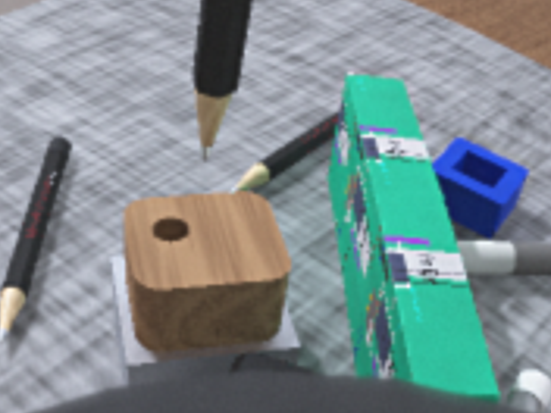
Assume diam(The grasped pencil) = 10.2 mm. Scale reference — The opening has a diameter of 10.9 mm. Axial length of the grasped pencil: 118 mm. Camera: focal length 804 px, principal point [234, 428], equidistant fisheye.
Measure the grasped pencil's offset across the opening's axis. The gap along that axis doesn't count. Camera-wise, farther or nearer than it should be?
Nearer
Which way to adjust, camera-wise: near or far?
Far.
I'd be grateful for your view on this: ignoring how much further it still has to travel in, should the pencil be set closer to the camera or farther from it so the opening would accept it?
farther
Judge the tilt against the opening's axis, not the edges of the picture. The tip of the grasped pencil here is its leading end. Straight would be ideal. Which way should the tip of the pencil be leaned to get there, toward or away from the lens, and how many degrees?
Toward the lens, 8°
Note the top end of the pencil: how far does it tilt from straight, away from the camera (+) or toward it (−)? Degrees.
-8°
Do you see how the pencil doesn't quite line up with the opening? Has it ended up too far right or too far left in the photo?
It's ended up too far right.
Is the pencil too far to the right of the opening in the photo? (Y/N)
Y
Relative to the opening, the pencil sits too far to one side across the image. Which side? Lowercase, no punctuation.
right
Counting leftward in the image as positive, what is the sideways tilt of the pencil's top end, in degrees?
-3°
